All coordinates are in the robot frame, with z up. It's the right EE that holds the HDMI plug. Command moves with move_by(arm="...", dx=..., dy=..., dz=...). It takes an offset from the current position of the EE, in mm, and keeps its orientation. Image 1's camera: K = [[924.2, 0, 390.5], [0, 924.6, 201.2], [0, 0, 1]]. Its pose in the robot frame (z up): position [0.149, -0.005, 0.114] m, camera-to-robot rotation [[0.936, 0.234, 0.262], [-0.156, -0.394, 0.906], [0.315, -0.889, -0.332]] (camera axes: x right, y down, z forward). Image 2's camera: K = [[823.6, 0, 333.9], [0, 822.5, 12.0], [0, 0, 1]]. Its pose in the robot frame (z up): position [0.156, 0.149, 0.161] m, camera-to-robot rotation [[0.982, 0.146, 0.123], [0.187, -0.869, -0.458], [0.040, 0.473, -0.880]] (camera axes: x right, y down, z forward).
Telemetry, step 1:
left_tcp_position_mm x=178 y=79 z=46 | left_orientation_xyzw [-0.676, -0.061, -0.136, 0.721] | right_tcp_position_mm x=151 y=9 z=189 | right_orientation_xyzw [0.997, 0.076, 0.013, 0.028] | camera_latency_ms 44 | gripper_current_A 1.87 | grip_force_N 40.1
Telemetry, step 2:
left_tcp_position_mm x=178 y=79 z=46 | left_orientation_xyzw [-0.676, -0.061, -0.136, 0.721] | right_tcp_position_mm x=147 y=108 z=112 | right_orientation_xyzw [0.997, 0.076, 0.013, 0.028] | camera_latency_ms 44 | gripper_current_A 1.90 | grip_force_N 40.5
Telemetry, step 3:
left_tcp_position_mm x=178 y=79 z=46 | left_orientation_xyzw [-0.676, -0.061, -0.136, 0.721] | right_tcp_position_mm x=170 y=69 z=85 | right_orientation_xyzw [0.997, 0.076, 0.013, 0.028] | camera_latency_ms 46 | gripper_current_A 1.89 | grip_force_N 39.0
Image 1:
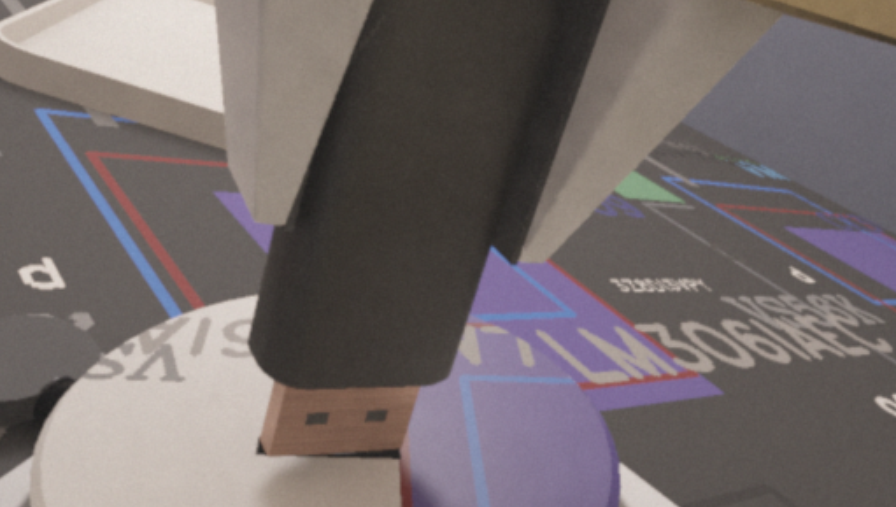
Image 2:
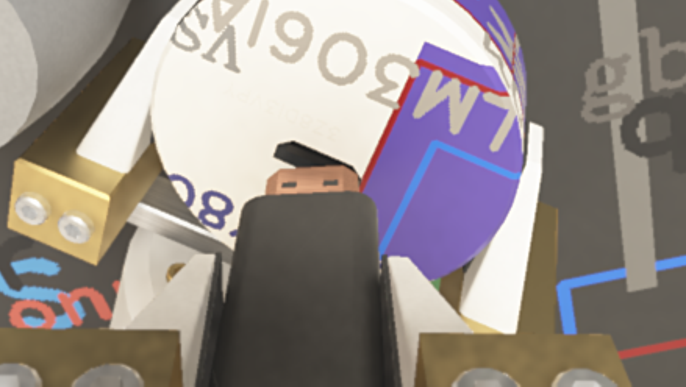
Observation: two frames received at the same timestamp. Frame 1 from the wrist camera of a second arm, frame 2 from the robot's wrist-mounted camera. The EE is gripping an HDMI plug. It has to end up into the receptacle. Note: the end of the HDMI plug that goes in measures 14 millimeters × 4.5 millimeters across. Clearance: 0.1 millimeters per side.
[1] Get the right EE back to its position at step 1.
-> move_by(arm="right", dx=-19, dy=-60, dz=104)

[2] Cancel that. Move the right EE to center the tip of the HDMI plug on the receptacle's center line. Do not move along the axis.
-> move_by(arm="right", dx=0, dy=2, dz=0)
